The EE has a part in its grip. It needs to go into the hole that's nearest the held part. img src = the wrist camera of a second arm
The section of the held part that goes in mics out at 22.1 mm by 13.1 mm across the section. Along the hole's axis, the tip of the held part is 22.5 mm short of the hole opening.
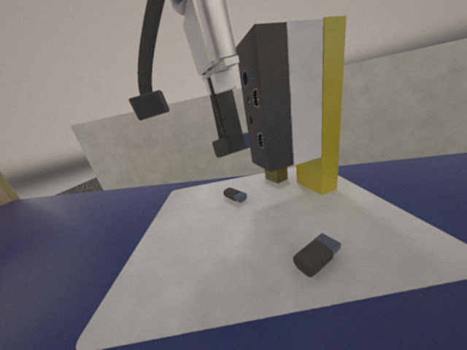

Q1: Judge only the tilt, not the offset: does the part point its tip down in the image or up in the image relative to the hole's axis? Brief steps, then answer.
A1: Tip at (247,139)
50 mm back along its center line: (215,149)
If it were straight, that would be at (215,147)
The difference has a component of 2.4 px down in the image
At about 0.72 px/mm, that's 2.4 / 0.72 = 3.3 mm
Its back end leans asin(3.3 / 50) = 4° that way, so its tip points up in the image
Answer: up
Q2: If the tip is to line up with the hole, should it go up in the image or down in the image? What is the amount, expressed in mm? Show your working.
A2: Tip at (247,139), hole at (260,140)
Gap along the axis ≈ 22.5 mm
Pushed straight in, it lands at (260,136)
Its miss has a component of 3.8 px up in the image
Scale that way ≈ 0.66 px/mm
Offset = 3.8 / 0.66 = 5.8 mm
Answer: down, 5.8 mm
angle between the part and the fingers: 87 deg
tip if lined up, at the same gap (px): (247,143)
